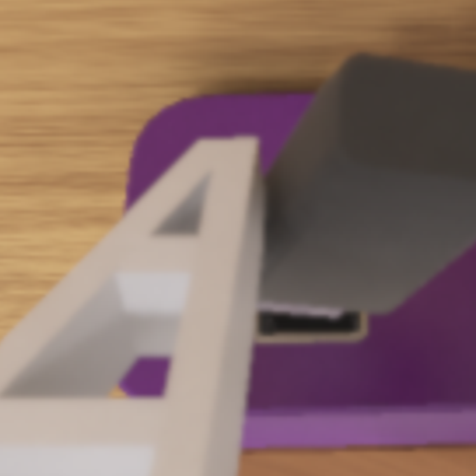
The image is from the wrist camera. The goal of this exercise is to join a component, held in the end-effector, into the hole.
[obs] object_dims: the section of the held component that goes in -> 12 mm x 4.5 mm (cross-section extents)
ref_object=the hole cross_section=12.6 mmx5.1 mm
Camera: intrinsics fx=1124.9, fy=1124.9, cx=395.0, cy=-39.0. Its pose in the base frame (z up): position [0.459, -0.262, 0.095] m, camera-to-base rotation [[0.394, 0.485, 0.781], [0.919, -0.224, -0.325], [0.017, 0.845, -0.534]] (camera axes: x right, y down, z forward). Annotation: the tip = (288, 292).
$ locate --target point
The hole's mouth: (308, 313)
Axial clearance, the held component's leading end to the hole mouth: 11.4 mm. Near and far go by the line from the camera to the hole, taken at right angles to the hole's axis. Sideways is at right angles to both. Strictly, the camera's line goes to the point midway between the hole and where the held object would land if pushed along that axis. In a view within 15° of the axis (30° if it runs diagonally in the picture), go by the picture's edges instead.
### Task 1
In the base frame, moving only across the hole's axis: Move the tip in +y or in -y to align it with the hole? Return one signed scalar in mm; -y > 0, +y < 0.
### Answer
-1.3

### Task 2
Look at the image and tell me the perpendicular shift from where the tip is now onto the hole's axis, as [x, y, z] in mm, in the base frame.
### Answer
[0.5, 1.3, -0.7]

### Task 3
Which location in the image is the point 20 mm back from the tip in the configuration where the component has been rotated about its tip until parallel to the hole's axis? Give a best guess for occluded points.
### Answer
(268, 234)

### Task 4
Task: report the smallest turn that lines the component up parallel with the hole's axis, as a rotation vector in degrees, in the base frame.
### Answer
[0, 0, 20]

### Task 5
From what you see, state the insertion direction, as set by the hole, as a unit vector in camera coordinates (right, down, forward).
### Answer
[0.02, 0.53, 0.85]

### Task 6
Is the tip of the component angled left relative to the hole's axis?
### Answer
Yes

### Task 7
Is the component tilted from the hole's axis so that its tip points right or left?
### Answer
Left

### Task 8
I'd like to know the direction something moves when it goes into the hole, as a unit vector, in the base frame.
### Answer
[0.93, -0.38, 0.00]

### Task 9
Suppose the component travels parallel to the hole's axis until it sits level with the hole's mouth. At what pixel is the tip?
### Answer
(297, 319)

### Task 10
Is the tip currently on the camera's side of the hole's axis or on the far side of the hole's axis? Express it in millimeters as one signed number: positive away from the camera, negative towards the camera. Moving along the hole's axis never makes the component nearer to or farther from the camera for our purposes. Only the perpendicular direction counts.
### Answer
-0.2

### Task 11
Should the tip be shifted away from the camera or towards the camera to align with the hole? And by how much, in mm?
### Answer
0.2 mm away

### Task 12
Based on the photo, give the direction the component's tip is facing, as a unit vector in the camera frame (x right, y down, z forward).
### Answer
[-0.32, 0.51, 0.80]

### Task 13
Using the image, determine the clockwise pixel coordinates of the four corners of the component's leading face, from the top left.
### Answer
(237, 267), (339, 278), (338, 317), (234, 307)

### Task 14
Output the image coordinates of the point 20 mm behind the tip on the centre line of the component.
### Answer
(338, 237)

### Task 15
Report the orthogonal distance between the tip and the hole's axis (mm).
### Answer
1.5
